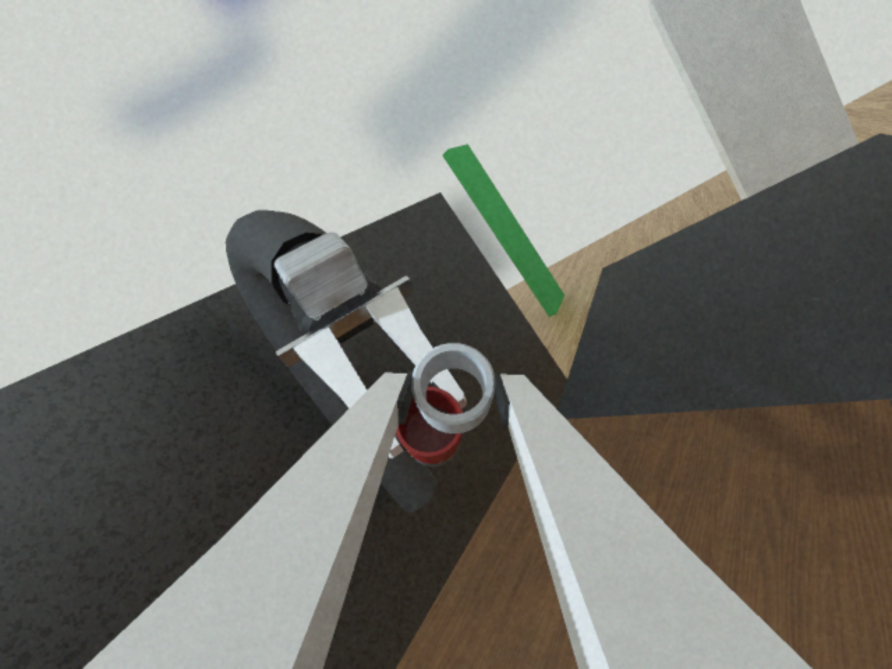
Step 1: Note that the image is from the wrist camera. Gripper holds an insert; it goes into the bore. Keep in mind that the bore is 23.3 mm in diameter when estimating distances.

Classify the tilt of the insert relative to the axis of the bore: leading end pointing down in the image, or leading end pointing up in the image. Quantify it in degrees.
Up, 1°
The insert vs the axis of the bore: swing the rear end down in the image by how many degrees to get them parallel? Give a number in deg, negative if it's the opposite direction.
-1
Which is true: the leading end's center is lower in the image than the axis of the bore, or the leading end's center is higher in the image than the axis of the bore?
Higher
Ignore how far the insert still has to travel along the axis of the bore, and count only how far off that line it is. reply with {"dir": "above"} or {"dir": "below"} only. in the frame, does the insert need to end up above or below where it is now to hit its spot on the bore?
{"dir": "below"}
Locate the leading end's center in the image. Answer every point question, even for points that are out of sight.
(454, 395)
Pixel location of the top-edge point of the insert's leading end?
(453, 361)
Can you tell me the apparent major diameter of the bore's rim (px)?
63 px
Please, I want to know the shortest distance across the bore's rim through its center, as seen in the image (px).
61 px
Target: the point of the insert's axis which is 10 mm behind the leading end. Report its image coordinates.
(453, 387)
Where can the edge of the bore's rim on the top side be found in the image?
(429, 390)
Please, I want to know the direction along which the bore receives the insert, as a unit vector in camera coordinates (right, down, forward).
[0.02, 0.43, 0.90]
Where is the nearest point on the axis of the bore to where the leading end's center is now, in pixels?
(423, 402)
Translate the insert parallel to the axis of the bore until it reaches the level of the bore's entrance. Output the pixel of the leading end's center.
(453, 414)
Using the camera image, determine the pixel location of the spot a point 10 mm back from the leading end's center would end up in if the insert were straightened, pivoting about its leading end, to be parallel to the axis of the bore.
(454, 386)
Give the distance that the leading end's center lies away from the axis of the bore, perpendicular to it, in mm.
9.7 mm
